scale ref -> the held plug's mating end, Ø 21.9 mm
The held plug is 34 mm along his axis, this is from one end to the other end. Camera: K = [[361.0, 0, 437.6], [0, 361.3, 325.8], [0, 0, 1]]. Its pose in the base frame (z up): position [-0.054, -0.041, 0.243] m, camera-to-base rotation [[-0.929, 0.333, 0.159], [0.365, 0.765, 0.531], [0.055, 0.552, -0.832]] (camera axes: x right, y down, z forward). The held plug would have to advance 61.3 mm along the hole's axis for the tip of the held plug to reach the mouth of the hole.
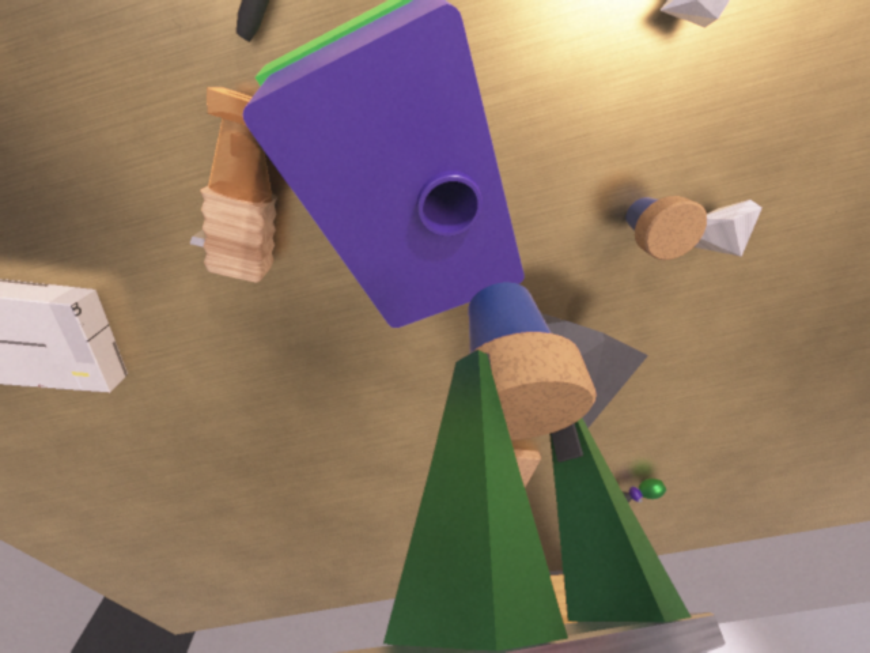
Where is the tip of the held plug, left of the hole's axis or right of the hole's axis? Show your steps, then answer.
Tip at (499, 305), hole at (450, 208)
Gap along the axis ≈ 61.3 mm
Pushed straight in, it lands at (460, 202)
Its miss has a component of 11.3 px right
Scale that way ≈ 2.51 px/mm
Offset = 11.3 / 2.51 = 4.5 mm
=> right
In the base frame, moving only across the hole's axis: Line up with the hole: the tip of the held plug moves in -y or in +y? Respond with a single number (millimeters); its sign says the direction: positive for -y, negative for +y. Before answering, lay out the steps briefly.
Move right ≈ -4.5 mm, along [-1.00, 0.00, 0.00]
Move away from the camera ≈ 0.6 mm, along [0.00, 0.97, -0.23]
y: -4.5 × 0.0 + 0.6 × 0.97 = 0.6 mm
=> -0.6
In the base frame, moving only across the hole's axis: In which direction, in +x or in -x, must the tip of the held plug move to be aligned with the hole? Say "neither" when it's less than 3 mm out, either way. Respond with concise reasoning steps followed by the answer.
Move right ≈ -4.5 mm, along [-1.00, 0.00, 0.00]
Move away from the camera ≈ 0.6 mm, along [0.00, 0.97, -0.23]
x: -4.5 × -1.0 + 0.6 × 0.0 = 4.5 mm
=> +x
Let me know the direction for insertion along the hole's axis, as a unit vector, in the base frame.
[0.00, -0.23, -0.97]
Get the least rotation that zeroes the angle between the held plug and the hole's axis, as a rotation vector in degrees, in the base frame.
[3, -4, 1]
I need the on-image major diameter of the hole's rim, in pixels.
56 px
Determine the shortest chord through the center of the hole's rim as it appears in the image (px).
50 px
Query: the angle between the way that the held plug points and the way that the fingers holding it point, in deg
4°
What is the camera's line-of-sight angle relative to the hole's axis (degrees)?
30°
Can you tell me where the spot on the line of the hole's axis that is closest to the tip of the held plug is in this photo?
(485, 312)
